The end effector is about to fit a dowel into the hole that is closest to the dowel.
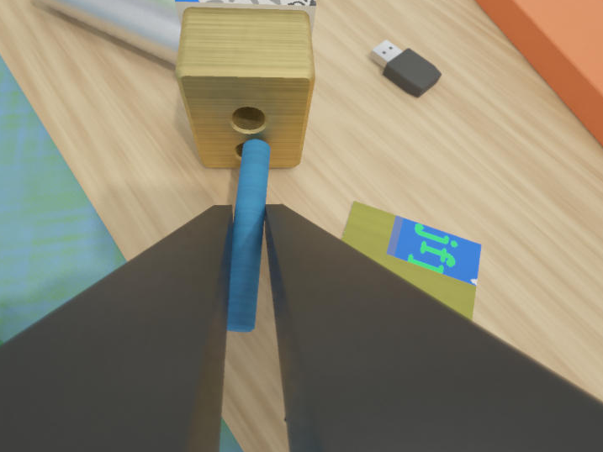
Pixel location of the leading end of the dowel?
(257, 146)
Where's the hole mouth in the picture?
(250, 152)
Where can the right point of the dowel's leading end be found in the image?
(267, 147)
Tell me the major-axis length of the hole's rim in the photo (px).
29 px
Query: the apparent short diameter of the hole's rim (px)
18 px
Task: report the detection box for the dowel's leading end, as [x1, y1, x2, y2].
[246, 139, 267, 152]
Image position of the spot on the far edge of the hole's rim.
(250, 161)
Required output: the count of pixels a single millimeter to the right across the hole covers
2.5
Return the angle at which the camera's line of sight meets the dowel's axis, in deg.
53 deg
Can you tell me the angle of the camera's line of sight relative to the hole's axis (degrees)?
54 deg
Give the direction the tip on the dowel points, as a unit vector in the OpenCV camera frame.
[0.06, -0.91, 0.40]
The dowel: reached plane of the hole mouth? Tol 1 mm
Yes
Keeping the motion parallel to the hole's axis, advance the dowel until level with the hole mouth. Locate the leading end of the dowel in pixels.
(257, 145)
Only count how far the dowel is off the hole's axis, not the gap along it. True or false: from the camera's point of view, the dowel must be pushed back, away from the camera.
True
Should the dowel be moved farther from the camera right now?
Yes
